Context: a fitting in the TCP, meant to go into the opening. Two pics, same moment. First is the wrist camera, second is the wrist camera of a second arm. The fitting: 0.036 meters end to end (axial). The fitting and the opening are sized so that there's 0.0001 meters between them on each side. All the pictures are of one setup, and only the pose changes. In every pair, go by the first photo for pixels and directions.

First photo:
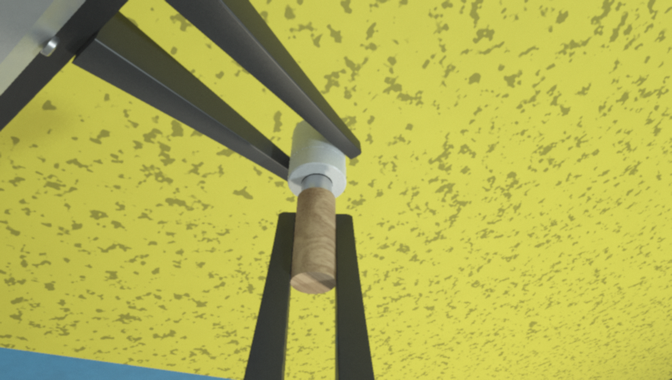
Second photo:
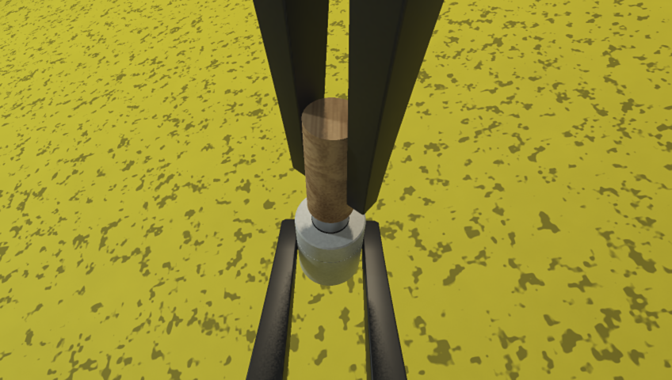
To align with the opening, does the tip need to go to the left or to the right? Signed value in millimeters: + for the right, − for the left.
0.0
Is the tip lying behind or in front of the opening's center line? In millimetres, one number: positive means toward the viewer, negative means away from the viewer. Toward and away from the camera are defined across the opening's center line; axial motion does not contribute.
0.0

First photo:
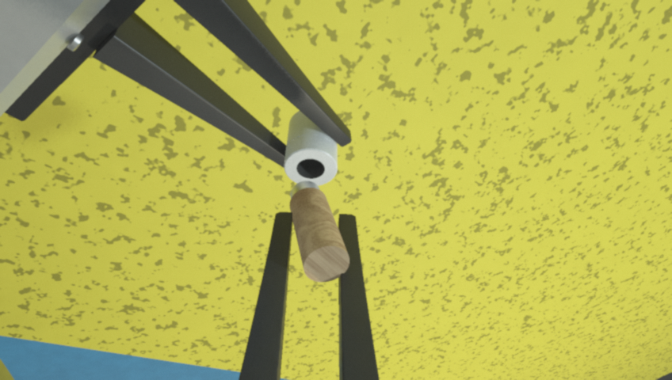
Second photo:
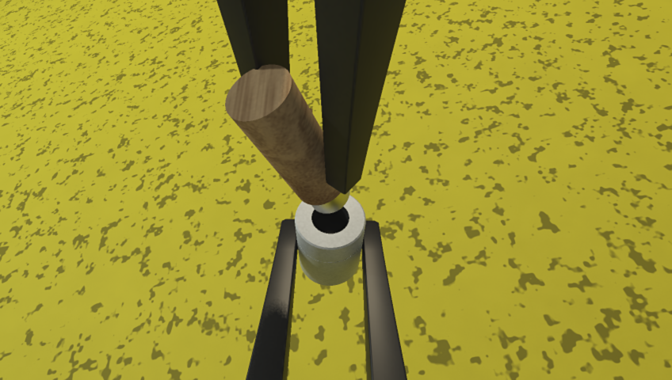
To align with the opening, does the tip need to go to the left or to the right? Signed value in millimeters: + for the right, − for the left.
1.5
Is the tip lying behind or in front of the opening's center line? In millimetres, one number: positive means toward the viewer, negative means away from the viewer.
1.9

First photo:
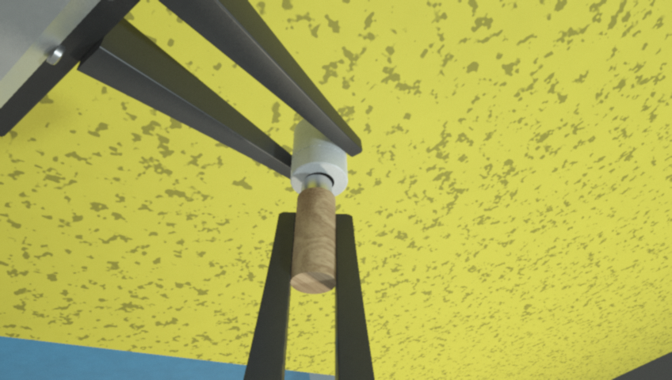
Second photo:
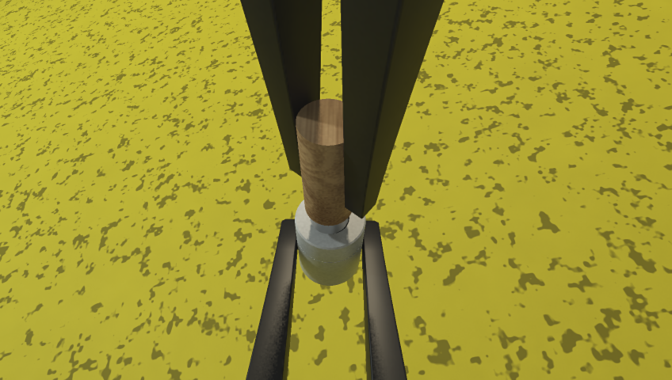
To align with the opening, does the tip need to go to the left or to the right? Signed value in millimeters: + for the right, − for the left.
0.7
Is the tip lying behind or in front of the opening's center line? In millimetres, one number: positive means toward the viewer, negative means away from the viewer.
1.4

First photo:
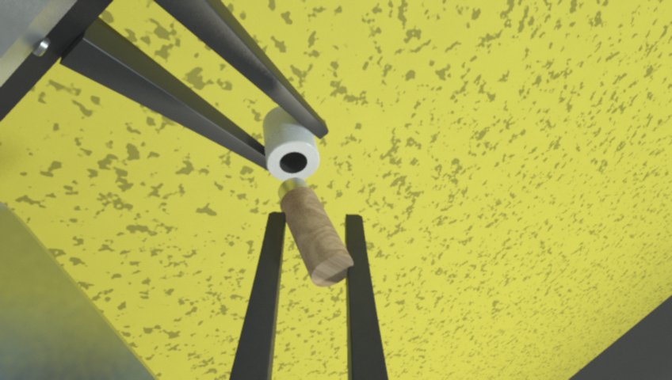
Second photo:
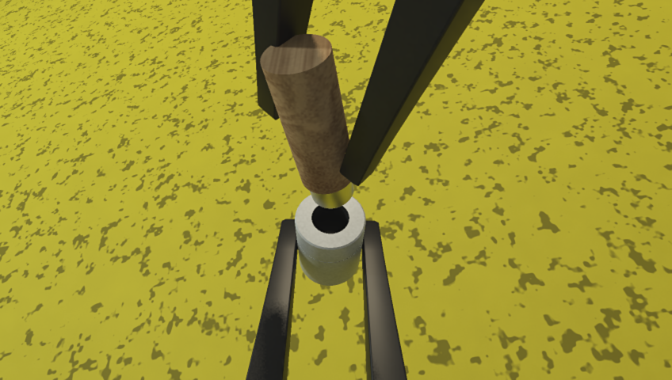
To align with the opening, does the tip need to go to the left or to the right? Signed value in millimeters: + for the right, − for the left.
2.0
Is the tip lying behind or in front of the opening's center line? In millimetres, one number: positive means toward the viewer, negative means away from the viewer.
2.2

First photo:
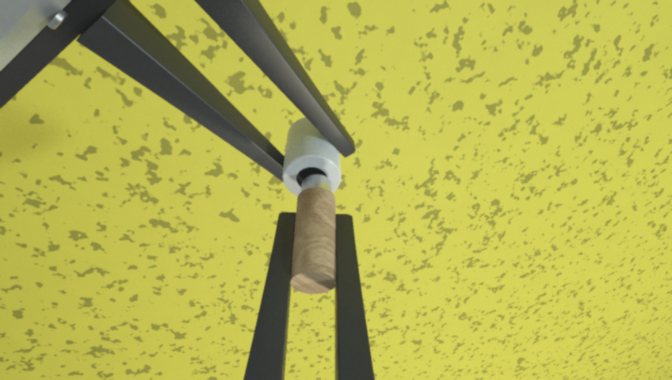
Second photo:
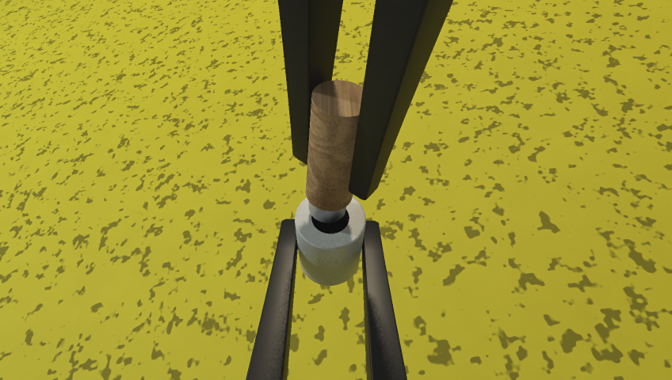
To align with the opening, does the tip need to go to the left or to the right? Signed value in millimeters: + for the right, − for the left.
-1.7
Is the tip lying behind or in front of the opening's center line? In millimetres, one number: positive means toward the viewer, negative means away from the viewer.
-0.7

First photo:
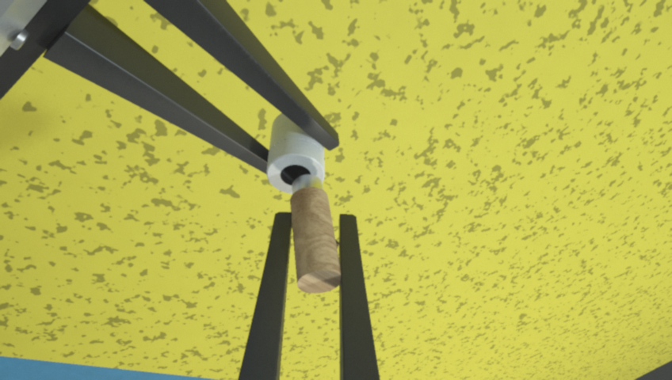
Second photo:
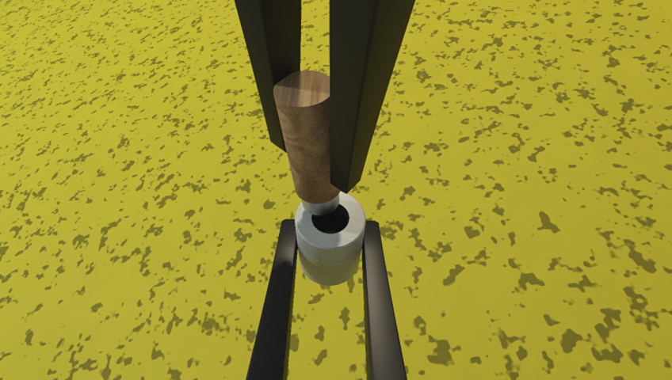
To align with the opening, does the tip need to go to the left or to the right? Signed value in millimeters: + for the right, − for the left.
-3.9
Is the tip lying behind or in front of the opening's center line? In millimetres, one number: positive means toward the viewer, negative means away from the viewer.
-0.5
